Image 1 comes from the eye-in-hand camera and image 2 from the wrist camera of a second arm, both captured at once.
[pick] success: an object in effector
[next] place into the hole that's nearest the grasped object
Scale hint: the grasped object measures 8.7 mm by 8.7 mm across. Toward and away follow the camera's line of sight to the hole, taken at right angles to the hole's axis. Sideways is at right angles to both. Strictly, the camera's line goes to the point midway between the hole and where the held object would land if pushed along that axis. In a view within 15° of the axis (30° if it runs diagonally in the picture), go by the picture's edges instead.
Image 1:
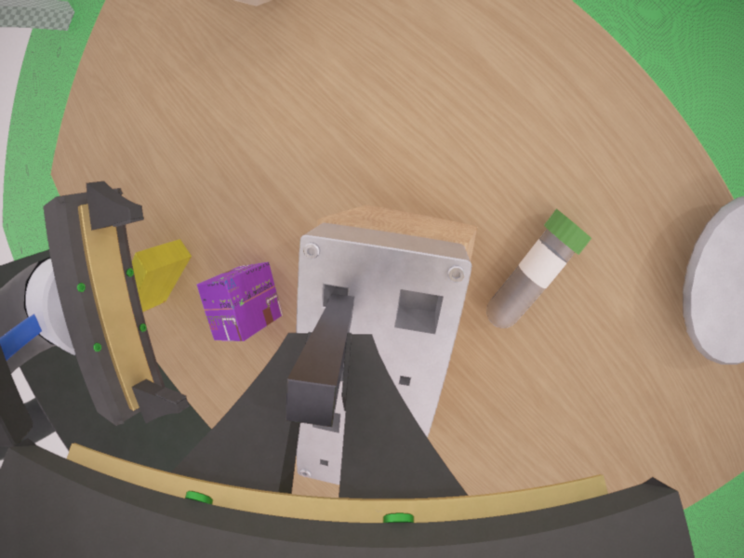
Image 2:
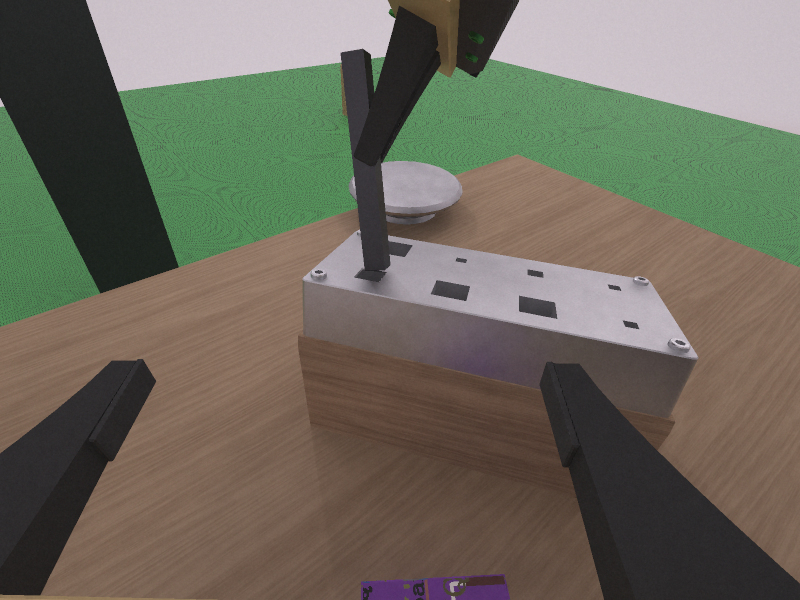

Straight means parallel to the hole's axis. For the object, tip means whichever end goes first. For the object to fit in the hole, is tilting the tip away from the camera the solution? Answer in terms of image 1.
No

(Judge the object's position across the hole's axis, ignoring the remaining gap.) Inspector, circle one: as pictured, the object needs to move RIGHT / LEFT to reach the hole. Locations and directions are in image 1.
Left

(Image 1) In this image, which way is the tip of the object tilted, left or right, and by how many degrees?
Left, 2 degrees

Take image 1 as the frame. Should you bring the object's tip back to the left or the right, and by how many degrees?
The right, 2°

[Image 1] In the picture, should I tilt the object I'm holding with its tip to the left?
No

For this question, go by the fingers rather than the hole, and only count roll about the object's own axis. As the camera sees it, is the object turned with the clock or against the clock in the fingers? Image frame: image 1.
with

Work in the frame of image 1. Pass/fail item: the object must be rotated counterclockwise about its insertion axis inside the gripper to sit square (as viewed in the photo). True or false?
True

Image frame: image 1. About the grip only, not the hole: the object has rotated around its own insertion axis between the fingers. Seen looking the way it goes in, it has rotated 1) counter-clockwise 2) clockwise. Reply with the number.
2
